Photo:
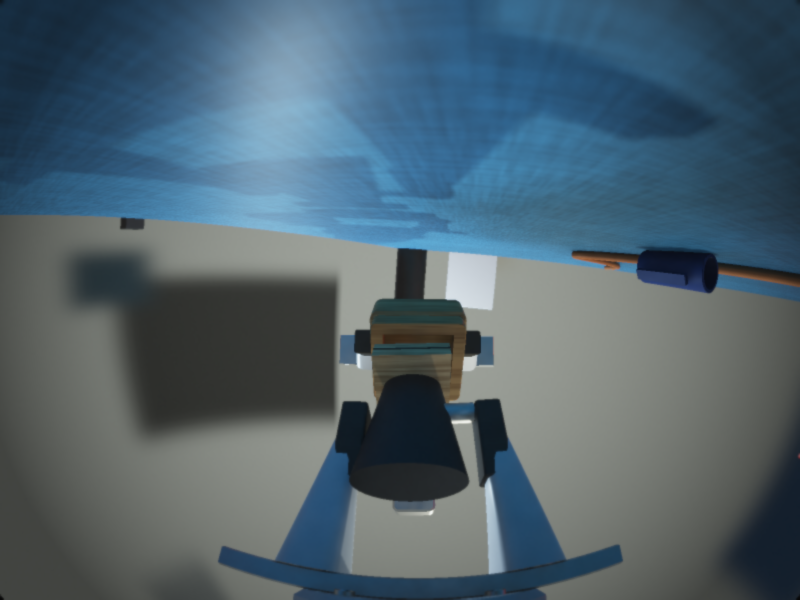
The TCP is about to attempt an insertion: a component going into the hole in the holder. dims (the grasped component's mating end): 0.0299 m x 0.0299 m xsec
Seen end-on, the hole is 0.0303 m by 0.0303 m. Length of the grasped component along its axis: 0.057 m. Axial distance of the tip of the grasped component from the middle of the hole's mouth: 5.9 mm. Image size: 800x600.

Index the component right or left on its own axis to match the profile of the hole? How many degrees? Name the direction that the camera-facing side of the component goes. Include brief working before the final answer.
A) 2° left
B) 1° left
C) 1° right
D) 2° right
Across its tip, its midline runs from (379, 372) to (446, 372)
Matched to the hole, that would run from (379, 371) to (446, 373)
So it's rolled about 2° left
=> D

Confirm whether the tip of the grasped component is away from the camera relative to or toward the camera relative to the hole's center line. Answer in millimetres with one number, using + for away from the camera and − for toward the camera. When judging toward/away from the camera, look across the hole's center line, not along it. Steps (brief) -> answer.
Tip at (412, 372), hole at (417, 365)
Gap along the axis ≈ 5.9 mm
Pushed straight in, it lands at (412, 365)
Its miss has a component of 0.1 px away from the camera
Scale that way ≈ 1.91 px/mm
Offset = 0.1 / 1.91 = 0.1 mm
=> +0.1

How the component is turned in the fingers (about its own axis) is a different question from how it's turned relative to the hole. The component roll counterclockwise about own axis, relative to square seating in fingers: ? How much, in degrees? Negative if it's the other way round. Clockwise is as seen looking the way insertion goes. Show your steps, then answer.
Across its tip, its midline runs from (379, 372) to (446, 372)
Square in the fingers, that would run from (379, 372) to (446, 372)
So it's rolled about 0°
=> 0
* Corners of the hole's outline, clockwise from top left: (382, 334), (454, 335), (449, 392), (384, 391)
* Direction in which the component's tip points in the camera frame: [0.05, -0.34, 0.94]
